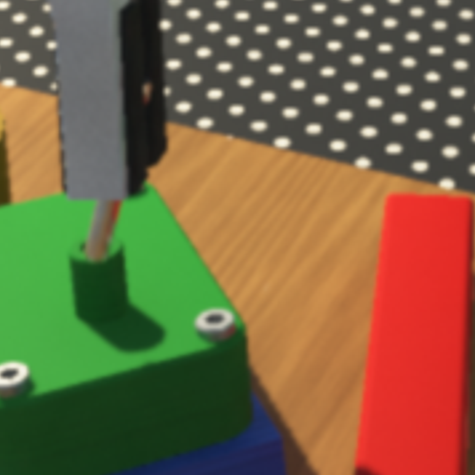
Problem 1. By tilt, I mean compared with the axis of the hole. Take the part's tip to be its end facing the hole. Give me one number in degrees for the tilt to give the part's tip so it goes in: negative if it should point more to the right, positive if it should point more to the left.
-18°
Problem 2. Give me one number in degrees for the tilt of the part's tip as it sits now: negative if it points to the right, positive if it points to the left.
+18°
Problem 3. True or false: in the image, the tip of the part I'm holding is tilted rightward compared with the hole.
False
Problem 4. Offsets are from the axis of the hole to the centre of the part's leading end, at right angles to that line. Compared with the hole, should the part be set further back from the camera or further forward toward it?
Further back
